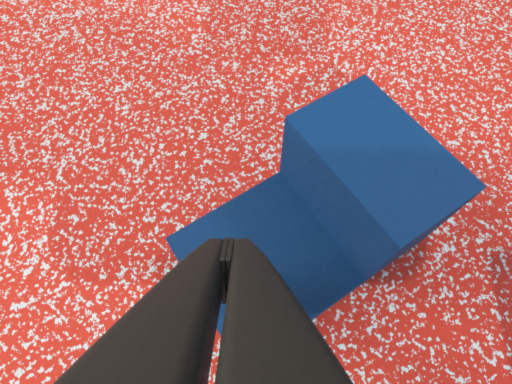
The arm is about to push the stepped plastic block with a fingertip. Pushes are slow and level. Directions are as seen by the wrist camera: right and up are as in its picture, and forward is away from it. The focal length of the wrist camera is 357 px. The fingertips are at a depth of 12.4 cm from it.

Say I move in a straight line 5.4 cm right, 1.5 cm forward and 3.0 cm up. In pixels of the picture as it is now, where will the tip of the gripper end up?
[370, 174]

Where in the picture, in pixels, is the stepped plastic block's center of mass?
[331, 208]

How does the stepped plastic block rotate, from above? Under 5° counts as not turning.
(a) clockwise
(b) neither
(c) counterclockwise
b

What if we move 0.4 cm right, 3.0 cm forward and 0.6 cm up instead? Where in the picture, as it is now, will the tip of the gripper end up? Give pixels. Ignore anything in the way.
[243, 231]

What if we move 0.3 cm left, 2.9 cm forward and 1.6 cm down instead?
[227, 282]

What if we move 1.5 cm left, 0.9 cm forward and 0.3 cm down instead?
[190, 261]
